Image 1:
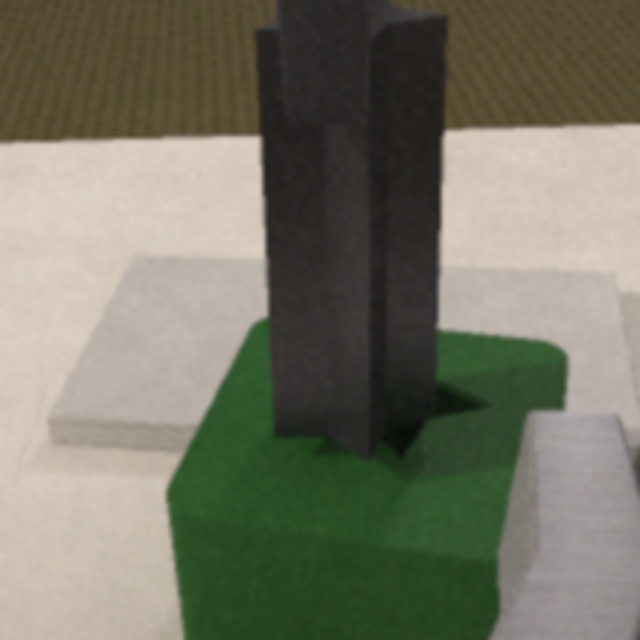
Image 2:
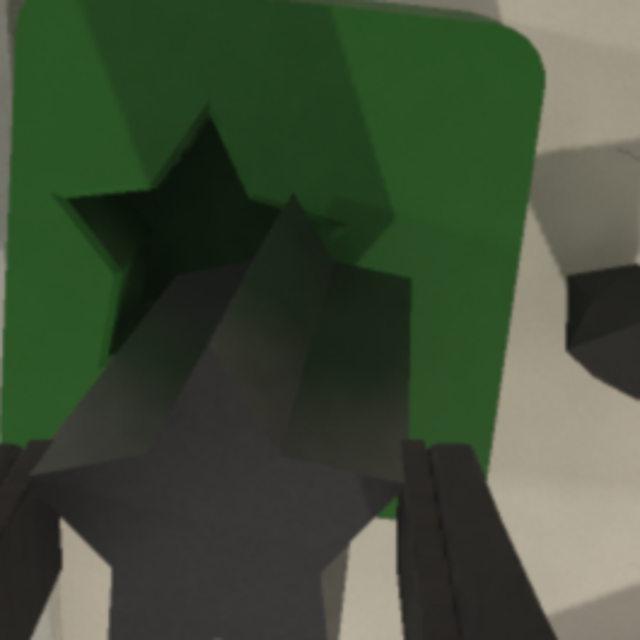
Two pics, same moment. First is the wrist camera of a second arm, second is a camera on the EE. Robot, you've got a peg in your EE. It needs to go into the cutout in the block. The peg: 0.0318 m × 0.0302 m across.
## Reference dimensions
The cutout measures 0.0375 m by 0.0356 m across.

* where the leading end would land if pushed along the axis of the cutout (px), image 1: (350, 432)
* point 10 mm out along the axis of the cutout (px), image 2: (189, 272)
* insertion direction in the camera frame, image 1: [0.04, 0.86, 0.50]
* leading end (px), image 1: (349, 412)
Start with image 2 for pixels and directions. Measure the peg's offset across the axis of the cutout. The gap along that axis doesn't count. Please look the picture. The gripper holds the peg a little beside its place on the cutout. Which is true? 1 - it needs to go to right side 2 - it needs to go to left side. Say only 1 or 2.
2
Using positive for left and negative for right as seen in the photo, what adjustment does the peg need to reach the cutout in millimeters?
+13.5 mm
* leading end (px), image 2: (294, 314)
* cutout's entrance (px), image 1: (389, 393)
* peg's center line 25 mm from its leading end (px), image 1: (348, 300)
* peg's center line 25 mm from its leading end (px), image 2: (276, 363)
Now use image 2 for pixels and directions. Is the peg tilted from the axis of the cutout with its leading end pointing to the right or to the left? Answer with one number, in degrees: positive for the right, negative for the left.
3
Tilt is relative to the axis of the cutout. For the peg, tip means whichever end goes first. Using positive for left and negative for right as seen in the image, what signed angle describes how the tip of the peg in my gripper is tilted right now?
-3°
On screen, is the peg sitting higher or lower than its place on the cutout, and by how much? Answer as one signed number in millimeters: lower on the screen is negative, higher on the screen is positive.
-6.8 mm
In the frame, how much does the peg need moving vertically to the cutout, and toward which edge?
6.8 mm, toward the top edge
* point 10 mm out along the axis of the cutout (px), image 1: (389, 353)
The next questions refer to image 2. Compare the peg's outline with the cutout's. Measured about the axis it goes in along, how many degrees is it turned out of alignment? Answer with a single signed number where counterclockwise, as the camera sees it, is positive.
+6 degrees
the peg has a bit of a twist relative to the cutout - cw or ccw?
ccw
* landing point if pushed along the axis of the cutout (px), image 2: (295, 305)
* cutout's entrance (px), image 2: (197, 257)
